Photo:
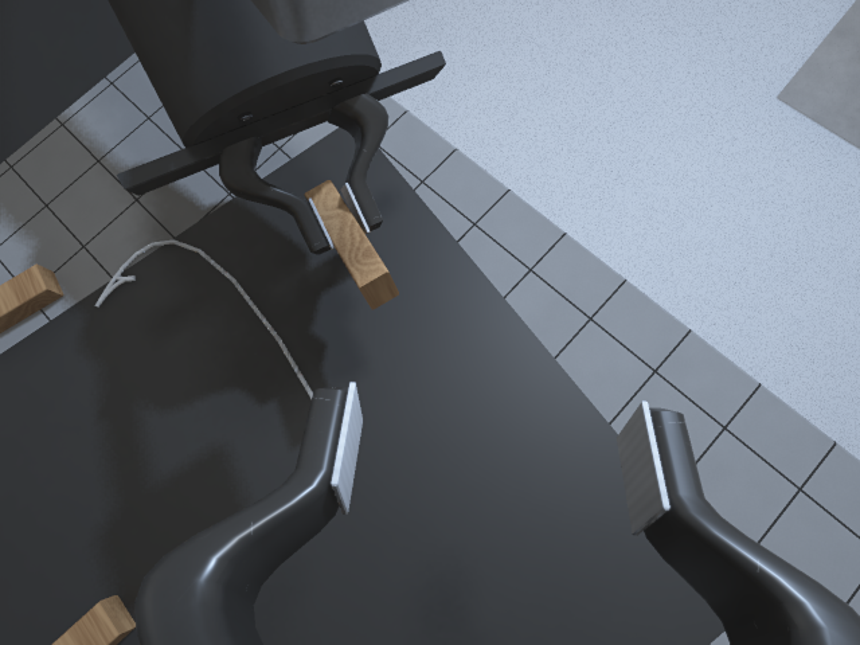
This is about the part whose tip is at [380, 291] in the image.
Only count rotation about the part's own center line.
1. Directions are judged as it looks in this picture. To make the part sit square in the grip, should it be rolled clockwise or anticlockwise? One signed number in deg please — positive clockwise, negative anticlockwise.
9

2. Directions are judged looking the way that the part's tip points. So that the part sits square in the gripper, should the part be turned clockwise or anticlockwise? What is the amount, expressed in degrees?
anticlockwise, 9°

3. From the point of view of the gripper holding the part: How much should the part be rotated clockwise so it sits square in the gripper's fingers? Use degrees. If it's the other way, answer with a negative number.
-9

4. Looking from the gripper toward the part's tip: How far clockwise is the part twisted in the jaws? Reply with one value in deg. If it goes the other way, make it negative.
9
